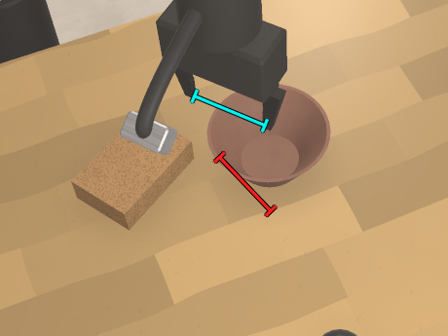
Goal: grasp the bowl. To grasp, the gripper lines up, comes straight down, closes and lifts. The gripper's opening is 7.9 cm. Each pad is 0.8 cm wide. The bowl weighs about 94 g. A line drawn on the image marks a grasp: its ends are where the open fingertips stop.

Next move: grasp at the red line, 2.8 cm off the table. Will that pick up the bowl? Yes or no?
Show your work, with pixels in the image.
Open fingertips: [219, 157] and [270, 210]
Way in: a finger hits the bowl at [212, 144].
Answer: No
